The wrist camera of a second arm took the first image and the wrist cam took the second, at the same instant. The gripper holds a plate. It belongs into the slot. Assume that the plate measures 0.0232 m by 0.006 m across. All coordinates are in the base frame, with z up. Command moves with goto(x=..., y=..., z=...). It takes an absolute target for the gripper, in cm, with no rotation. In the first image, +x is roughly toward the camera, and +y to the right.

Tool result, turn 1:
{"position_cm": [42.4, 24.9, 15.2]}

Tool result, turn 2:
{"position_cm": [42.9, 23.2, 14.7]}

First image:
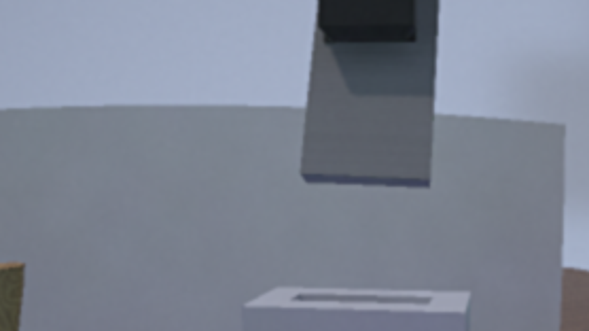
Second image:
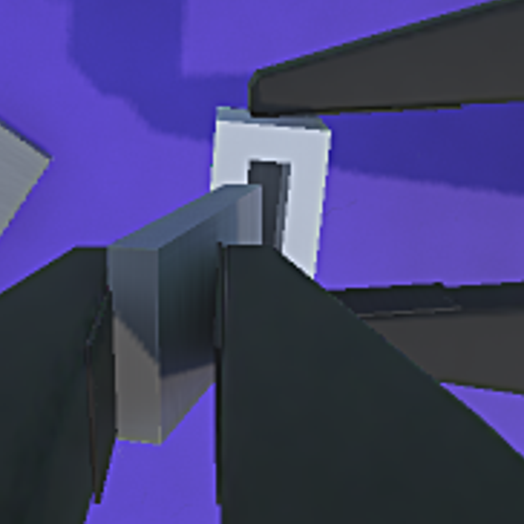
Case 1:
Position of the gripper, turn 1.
[42.4, 24.9, 15.2]
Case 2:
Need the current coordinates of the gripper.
[42.9, 23.2, 14.7]
